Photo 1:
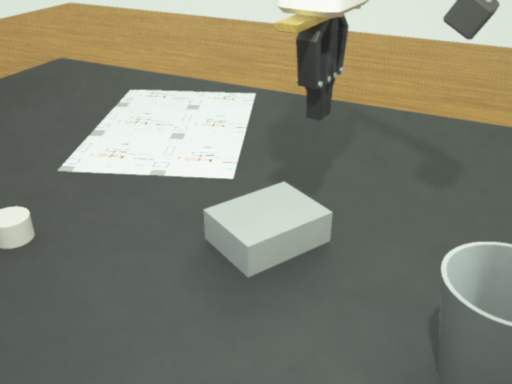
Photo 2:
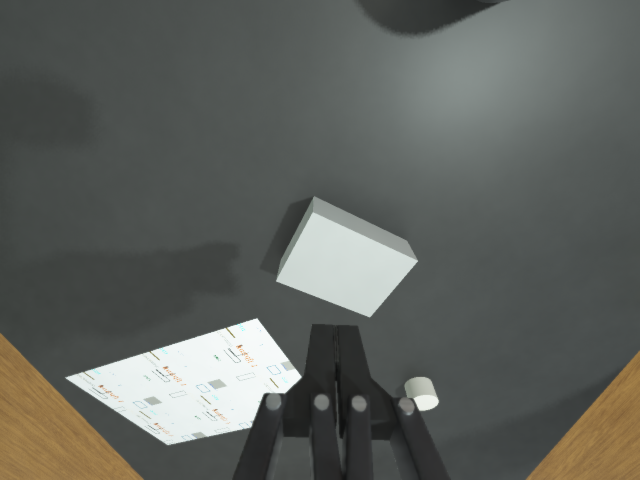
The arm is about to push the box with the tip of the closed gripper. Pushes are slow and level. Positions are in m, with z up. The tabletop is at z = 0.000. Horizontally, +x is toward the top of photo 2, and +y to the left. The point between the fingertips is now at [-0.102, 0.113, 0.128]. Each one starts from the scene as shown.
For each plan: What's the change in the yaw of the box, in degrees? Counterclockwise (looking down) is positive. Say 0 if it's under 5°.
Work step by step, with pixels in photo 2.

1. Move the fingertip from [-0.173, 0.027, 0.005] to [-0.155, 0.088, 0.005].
Center of mass: [343, 260]
Path: [414, 281] to [354, 266]
Looking along the push, its line passes 0.011 m left of the center of mass.
Pushing on the left turns it clockwise.
Answer: -14

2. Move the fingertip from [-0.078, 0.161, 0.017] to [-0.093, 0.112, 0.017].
Center of mass: [343, 260]
Path: [266, 193] to [330, 211]
Looking along the push, its line passes 0.041 m left of the center of mass.
Pushing on the left turns it clockwise.
Answer: -18

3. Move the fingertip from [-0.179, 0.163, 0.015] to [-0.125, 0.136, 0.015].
Center of mass: [343, 260]
Path: [275, 292] to [301, 245]
Looking along the push, its line passes 0.039 m left of the center of mass.
Pushing on the left turns it clockwise.
Answer: -31

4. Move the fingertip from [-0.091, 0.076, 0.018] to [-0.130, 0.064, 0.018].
Center of mass: [343, 260]
Path: [376, 210] to [386, 251]
Looking along the push, its line passes 0.037 m left of the center of mass.
Pushing on the left turns it clockwise.
Answer: -22

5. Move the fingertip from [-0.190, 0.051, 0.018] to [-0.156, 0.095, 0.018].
Center of mass: [343, 260]
Path: [391, 303] to [348, 275]
Looking along the push, its line passes 0.009 m left of the center of mass.
Pushing on the left turns it clockwise.
Answer: -14
